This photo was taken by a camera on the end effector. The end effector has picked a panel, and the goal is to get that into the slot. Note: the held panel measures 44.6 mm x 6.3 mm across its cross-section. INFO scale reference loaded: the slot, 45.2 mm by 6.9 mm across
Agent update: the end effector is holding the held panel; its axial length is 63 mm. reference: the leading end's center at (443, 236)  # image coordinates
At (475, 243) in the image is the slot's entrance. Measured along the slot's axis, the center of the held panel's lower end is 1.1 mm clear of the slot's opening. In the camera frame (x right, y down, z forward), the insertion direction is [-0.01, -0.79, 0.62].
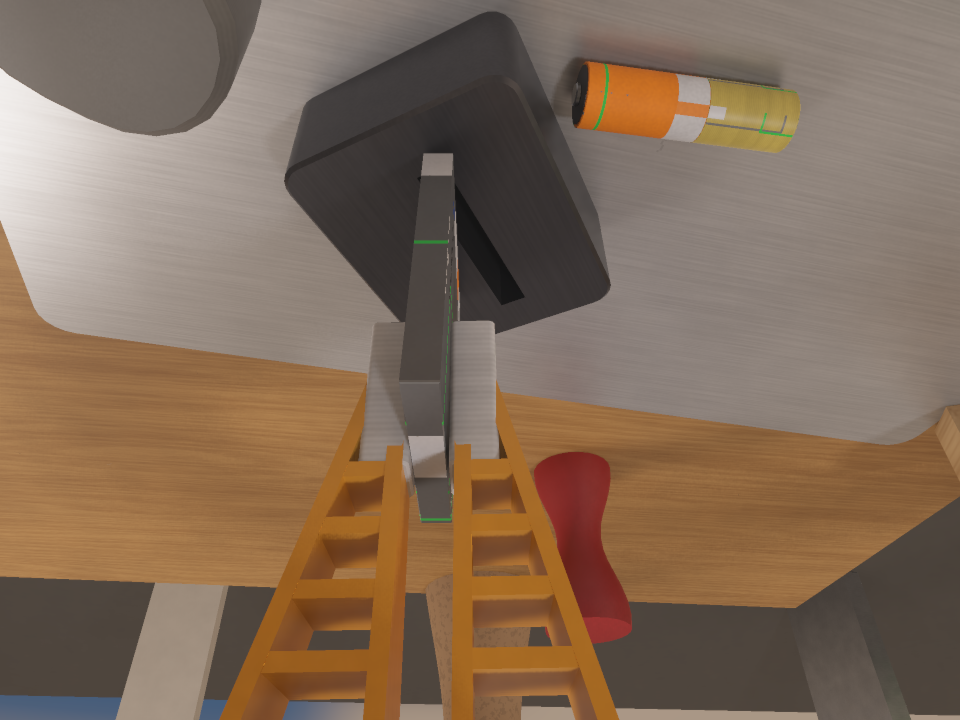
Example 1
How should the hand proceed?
Swing the panel's back end 2° to the far side, pivoting on its leading end. Twist it 25° counterclockwise, as seen from its back end. Move the panel 7.7 mm right and 2.7 mm to the far side. Then guide it straight in.
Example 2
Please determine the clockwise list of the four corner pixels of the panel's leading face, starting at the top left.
(423, 153), (453, 152), (459, 304), (435, 304)
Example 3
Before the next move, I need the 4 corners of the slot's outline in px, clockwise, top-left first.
(416, 177), (444, 166), (525, 297), (501, 305)
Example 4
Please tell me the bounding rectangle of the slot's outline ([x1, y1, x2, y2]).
[416, 166, 525, 305]
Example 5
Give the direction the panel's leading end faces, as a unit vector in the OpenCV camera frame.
[0.01, -0.76, 0.65]
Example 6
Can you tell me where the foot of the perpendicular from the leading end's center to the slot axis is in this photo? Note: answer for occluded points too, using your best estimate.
(476, 246)
